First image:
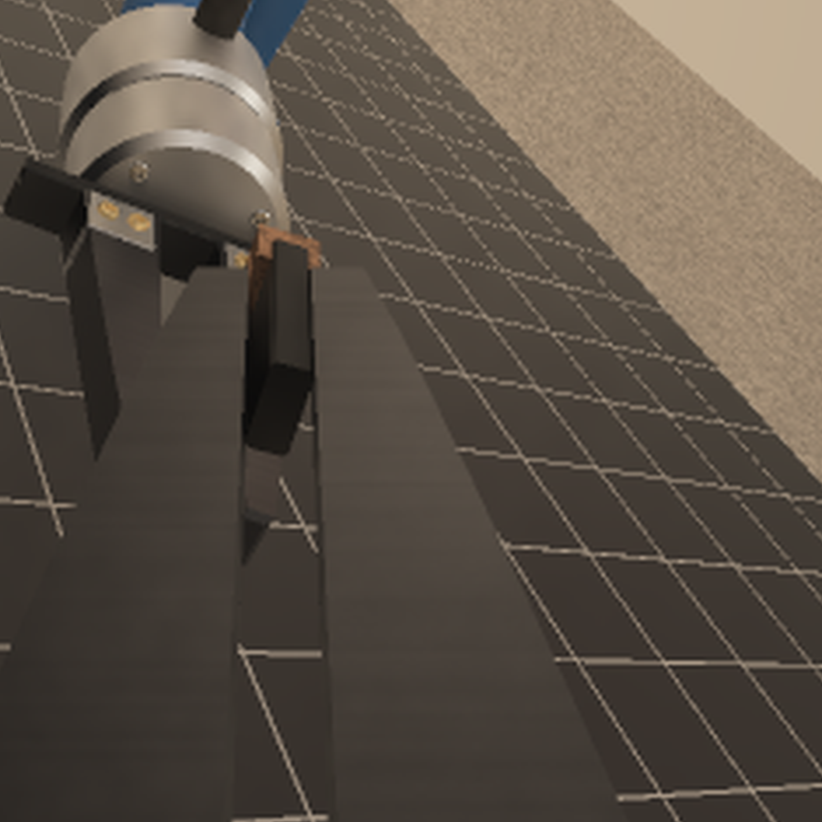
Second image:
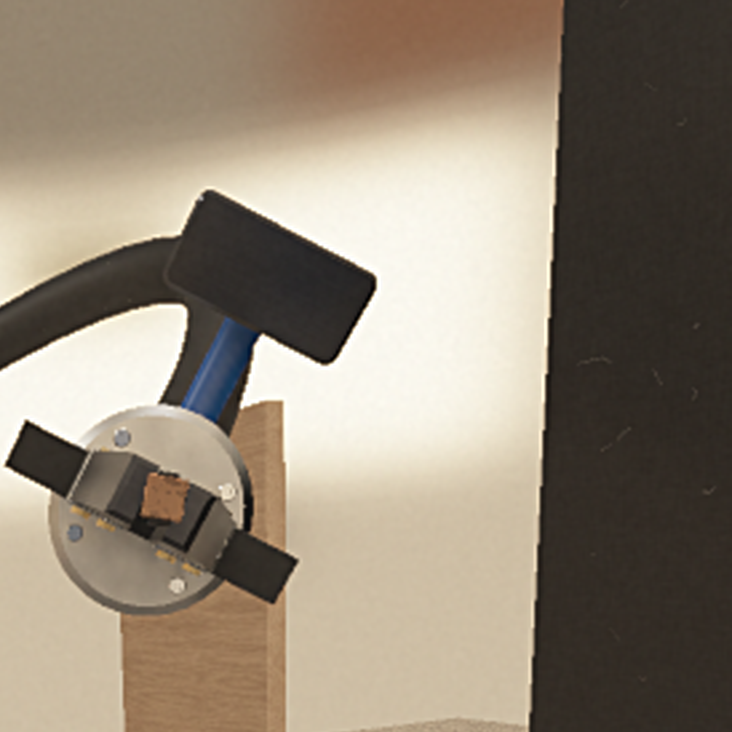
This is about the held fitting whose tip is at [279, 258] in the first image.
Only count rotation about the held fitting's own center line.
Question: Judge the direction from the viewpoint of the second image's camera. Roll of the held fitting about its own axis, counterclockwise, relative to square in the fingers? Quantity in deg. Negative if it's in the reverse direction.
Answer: 17
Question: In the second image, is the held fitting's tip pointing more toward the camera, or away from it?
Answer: Toward
